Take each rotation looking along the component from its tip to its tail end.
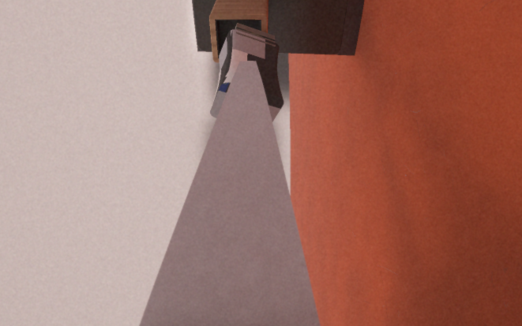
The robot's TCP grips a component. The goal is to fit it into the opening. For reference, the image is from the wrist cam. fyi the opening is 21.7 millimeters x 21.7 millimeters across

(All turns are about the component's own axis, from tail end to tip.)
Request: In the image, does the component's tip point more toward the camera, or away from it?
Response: Away

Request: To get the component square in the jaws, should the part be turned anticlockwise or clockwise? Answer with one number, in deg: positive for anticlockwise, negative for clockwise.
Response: -22

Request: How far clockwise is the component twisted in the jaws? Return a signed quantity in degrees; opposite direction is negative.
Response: -22
